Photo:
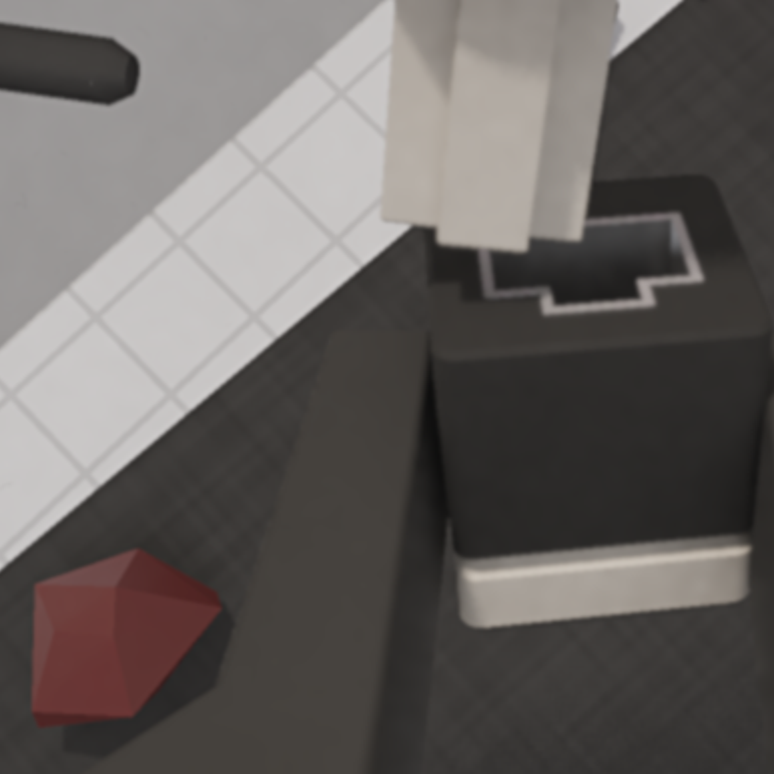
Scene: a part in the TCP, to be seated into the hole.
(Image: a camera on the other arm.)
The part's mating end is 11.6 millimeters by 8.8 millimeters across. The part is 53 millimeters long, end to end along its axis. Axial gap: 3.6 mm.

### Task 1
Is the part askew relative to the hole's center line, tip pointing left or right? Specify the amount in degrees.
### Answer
Left, 10°
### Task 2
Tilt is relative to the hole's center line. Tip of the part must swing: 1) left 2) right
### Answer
2
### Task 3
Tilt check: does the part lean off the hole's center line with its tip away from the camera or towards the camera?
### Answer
Towards
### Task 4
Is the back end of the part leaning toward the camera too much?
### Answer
No
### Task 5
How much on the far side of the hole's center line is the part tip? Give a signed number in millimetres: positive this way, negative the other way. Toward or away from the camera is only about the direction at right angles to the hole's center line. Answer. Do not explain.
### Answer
0
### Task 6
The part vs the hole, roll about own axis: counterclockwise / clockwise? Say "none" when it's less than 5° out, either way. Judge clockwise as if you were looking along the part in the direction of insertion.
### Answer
none
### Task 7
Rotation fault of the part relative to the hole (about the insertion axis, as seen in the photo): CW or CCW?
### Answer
CW
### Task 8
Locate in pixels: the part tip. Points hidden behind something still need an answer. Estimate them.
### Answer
(479, 210)
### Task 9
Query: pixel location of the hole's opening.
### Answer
(586, 254)
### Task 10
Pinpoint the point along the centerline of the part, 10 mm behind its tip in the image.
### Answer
(497, 43)
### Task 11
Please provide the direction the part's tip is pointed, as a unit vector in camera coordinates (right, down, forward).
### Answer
[-0.15, 0.82, 0.56]
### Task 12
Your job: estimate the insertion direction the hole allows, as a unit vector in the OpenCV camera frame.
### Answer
[0.01, 0.76, 0.65]
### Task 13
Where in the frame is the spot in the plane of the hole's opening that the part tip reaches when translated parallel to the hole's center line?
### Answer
(483, 261)
